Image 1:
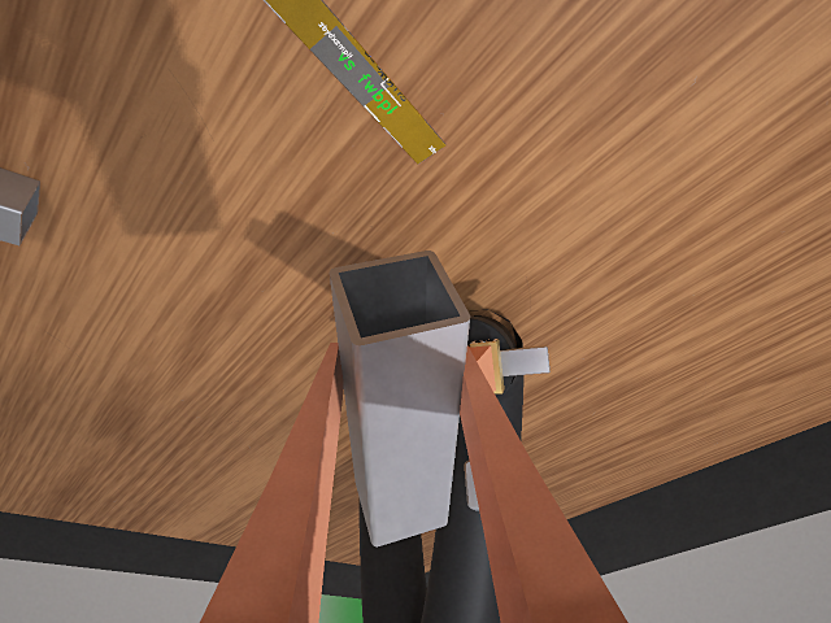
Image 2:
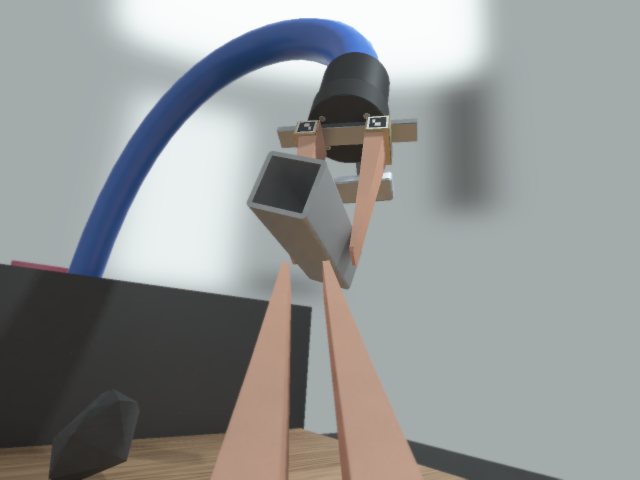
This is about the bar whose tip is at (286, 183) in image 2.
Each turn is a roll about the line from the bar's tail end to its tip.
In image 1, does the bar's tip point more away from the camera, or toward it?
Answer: Away
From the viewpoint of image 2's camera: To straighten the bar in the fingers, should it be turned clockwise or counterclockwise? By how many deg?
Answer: Counterclockwise, 15°
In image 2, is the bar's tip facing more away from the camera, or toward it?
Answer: Toward
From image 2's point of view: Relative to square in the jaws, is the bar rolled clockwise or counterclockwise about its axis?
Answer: Clockwise
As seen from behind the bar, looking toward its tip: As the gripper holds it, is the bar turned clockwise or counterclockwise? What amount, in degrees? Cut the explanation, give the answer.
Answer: Counterclockwise, 15°
